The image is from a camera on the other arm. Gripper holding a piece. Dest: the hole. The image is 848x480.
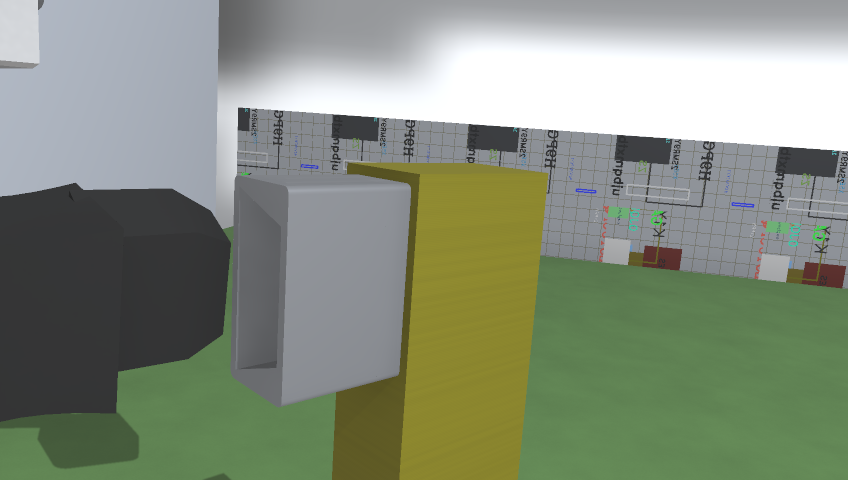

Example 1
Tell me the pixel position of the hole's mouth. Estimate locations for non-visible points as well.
(257, 289)
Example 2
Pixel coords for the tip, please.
(216, 280)
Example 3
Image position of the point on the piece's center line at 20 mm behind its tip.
(114, 291)
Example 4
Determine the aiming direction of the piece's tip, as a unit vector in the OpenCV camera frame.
[0.76, -0.07, 0.65]
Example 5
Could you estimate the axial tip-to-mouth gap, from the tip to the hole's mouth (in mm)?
6.1
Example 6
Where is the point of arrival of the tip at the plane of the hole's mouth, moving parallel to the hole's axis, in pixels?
(243, 277)
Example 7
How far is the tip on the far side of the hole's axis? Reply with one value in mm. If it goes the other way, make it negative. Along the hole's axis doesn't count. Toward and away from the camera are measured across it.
5.5
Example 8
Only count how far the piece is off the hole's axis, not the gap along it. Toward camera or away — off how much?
5.5 mm away from the camera.
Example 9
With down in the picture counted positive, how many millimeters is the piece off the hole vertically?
-2.8 mm
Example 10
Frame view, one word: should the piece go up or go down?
down
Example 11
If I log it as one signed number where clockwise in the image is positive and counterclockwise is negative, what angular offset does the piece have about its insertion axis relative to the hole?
9°
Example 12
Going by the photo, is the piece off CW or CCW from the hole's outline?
It's off 9° CW.
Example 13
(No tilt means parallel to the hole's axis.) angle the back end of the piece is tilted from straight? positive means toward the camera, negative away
-2°
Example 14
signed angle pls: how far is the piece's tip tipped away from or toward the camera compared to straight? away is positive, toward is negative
-2°
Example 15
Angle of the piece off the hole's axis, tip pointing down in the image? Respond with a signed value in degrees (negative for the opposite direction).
0
